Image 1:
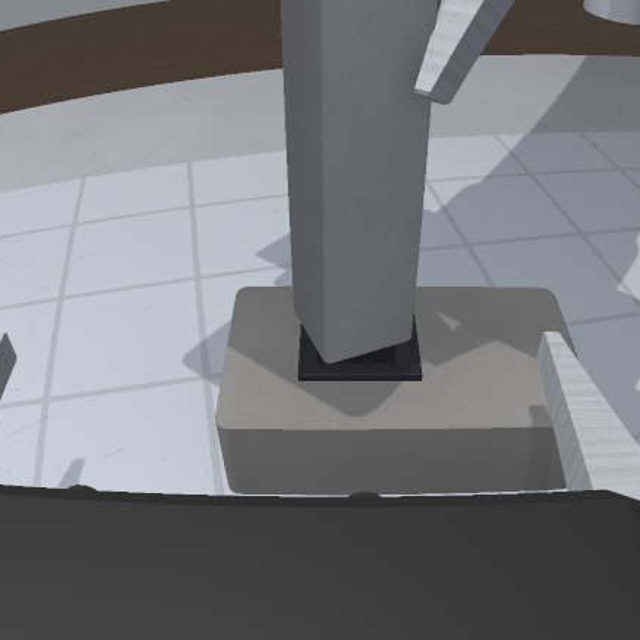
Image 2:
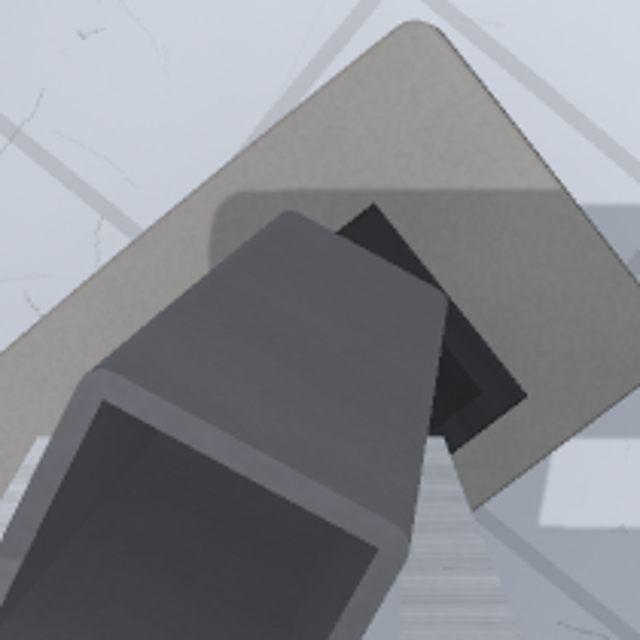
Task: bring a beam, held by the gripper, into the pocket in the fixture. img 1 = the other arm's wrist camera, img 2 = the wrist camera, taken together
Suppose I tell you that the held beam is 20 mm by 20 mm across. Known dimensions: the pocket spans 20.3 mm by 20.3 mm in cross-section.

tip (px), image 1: [351, 322]
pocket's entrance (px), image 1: [358, 332]
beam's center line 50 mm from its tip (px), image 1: [354, 105]
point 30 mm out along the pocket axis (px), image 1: [361, 222]
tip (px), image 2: [323, 333]
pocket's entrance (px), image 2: [353, 377]
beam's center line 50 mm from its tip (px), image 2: [262, 440]
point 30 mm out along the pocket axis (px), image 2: [329, 437]
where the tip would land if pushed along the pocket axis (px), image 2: [330, 320]
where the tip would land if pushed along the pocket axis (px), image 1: [350, 352]
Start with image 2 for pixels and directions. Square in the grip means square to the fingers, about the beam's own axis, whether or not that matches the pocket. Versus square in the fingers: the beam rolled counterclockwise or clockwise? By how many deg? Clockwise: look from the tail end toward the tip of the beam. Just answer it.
clockwise, 29 degrees
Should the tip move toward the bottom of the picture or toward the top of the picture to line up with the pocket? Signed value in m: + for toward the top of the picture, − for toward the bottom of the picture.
-0.0063
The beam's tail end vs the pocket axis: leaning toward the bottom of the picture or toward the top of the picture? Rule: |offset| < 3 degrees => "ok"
ok
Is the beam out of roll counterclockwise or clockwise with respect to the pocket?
counterclockwise
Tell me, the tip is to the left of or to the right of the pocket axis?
left
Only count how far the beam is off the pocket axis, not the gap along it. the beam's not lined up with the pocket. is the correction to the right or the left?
to the right
